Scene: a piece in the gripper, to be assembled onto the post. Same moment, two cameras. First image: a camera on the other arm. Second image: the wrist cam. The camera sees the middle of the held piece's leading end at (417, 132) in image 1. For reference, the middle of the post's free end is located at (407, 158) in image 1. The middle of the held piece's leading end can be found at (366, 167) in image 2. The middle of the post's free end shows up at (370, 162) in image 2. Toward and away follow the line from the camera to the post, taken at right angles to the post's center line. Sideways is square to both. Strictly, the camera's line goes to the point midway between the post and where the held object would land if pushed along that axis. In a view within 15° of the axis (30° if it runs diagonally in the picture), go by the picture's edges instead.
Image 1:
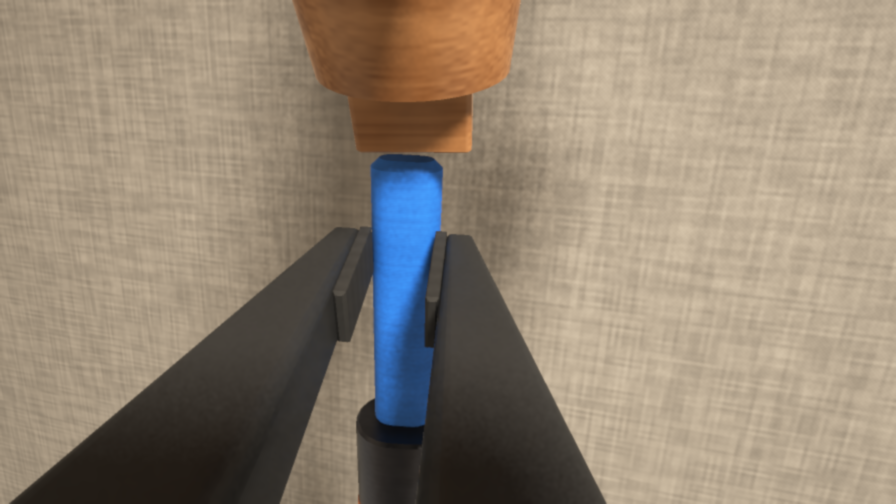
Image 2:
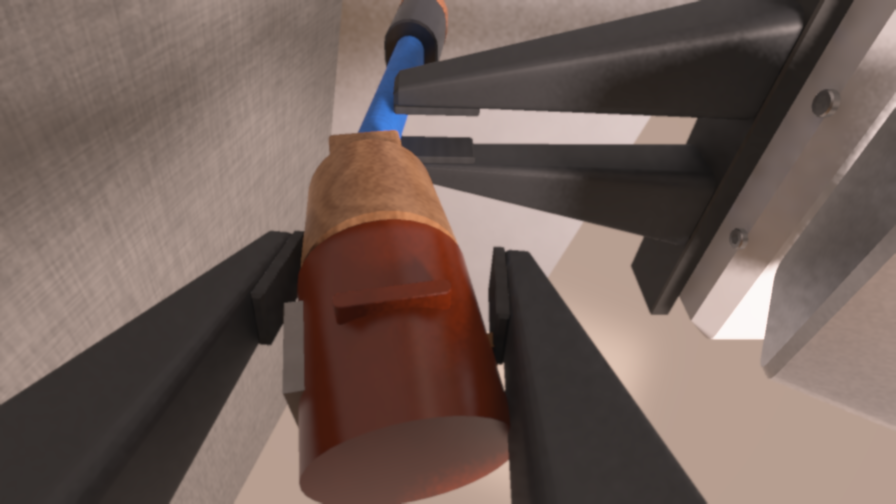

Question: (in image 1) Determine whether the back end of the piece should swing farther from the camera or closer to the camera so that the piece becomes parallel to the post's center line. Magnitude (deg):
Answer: farther, 18°

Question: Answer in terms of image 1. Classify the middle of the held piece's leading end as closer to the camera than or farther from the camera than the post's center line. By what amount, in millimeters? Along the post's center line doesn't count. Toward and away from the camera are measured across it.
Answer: closer, 0.6 mm

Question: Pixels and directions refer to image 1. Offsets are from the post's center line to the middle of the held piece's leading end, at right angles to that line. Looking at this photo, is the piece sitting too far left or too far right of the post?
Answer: It's sitting too far right.

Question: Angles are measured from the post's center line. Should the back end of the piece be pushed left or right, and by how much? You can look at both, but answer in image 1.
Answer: Right, 5°

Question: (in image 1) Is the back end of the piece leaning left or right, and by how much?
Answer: Left, 5°

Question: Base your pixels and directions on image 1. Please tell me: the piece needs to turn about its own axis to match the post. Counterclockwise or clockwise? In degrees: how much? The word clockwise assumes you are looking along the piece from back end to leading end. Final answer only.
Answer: 0°
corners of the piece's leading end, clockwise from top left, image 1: (370, 113), (472, 113), (471, 154), (355, 153)
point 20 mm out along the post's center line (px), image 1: (408, 15)
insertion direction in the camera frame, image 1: [-0.05, 0.91, 0.41]
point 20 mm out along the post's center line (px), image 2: (344, 228)
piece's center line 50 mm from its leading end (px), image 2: (405, 412)
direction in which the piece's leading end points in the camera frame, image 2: [-0.20, -0.73, 0.65]
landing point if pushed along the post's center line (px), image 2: (371, 155)
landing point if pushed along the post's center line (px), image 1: (416, 159)
